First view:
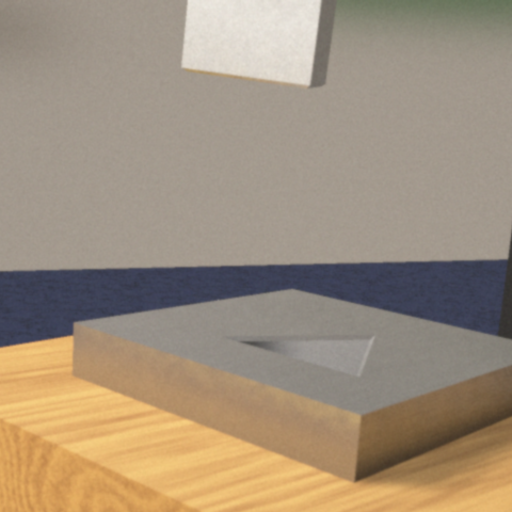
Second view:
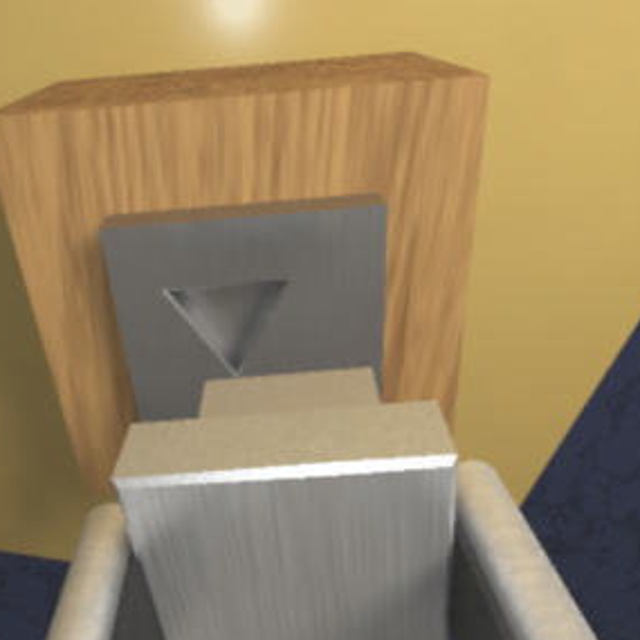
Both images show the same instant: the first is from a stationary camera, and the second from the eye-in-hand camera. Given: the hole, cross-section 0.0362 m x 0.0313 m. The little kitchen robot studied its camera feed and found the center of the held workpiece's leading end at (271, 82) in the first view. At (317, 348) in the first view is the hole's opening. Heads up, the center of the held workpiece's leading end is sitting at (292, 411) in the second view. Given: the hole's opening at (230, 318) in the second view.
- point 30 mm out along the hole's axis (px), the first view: (329, 216)
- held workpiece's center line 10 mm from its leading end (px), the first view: (277, 34)
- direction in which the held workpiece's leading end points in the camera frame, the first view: [-0.12, 0.96, 0.27]
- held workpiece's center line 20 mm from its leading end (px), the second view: (293, 472)
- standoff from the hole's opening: 0.0579 m
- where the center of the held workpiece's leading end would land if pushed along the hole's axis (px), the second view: (276, 298)
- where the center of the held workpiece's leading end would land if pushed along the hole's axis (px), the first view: (253, 337)
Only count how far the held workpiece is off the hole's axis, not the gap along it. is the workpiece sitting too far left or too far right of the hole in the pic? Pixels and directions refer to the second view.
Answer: too far right
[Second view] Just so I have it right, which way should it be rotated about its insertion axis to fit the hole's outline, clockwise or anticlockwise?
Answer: Clockwise
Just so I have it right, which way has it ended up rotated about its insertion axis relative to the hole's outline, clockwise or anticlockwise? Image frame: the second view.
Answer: Anticlockwise
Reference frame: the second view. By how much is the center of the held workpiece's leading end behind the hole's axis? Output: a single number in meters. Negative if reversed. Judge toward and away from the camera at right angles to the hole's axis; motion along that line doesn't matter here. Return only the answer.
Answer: -0.0059
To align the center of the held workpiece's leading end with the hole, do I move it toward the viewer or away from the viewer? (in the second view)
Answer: away
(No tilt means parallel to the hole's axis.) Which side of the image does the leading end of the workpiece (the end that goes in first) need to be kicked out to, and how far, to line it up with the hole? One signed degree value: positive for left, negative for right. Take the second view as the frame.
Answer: 4°
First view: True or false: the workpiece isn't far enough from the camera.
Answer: False
